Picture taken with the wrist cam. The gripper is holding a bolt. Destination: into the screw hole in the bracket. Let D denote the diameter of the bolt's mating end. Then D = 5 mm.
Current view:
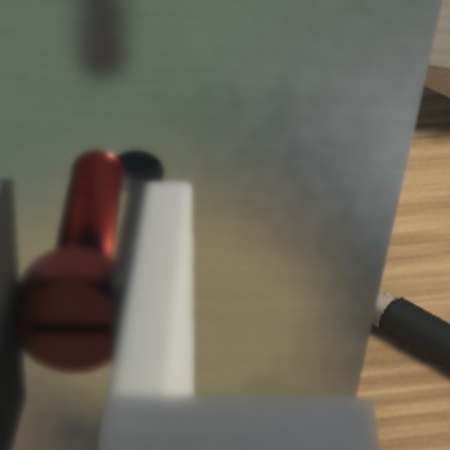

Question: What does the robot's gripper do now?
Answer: Tilt the bolt's back end 3.1° right and 11.5° away from the camera, pivoting on its tip. Move the bolt 3.7 mm right and 6.9 mm away from the camera. Then guide it straight in.
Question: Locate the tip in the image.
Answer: [97, 171]
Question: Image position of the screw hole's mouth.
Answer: [136, 172]
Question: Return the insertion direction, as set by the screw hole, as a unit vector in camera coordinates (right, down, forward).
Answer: [0.01, -0.69, 0.72]
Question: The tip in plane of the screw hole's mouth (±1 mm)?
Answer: no
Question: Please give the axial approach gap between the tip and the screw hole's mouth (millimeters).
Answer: 8.5 mm
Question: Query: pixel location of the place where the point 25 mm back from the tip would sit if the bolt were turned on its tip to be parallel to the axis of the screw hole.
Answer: [88, 366]
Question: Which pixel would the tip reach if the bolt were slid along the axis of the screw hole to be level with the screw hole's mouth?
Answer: [100, 115]
